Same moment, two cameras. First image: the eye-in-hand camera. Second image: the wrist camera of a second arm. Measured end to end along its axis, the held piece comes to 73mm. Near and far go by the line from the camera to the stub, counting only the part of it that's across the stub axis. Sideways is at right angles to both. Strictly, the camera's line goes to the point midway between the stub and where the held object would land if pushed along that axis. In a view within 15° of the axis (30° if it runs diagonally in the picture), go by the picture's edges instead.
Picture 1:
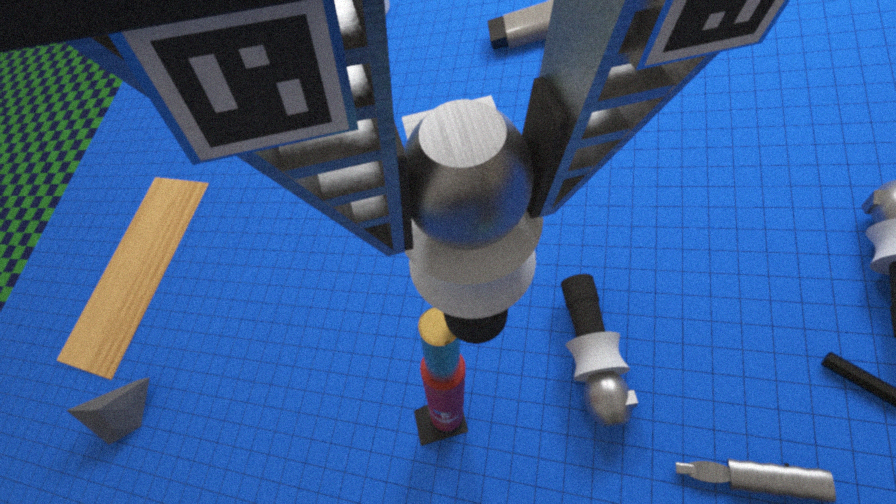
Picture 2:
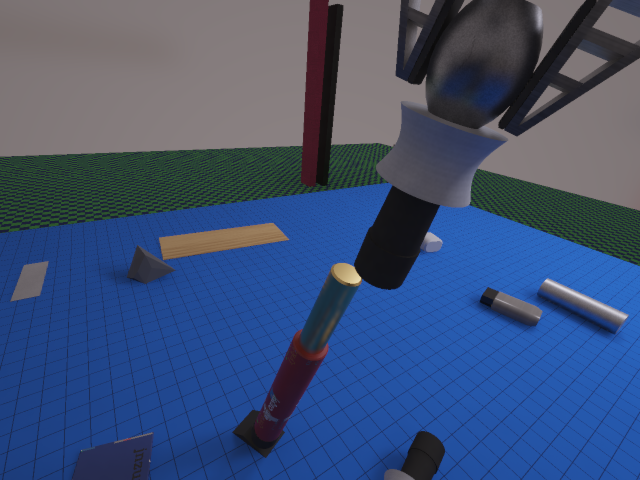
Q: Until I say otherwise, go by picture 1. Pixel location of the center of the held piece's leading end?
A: (475, 313)

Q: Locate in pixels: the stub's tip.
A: (439, 324)

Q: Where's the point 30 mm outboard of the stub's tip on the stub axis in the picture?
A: (435, 279)

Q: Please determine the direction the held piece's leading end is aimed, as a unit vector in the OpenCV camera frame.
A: [0.09, 0.47, 0.88]

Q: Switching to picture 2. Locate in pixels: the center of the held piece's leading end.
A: (378, 272)

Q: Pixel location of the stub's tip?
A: (347, 272)

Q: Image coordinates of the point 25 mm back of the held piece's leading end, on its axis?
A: (410, 207)

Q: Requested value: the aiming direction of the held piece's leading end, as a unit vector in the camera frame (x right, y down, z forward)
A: [-0.26, 0.79, 0.56]

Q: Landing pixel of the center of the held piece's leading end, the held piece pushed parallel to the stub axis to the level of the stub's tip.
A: (366, 291)

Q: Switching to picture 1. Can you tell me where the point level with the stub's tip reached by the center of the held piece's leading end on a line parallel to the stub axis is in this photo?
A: (474, 325)

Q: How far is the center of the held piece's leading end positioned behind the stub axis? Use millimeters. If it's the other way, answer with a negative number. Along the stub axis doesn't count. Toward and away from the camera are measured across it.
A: 0

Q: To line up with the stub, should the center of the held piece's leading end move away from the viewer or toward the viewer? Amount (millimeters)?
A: 0 mm

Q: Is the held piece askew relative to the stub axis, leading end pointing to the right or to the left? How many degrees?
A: right, 3°

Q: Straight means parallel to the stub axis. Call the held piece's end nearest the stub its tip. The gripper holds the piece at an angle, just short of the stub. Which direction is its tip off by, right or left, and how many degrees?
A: Right, 3 degrees

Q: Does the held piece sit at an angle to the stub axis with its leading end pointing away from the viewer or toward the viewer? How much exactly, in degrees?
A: away, 1°
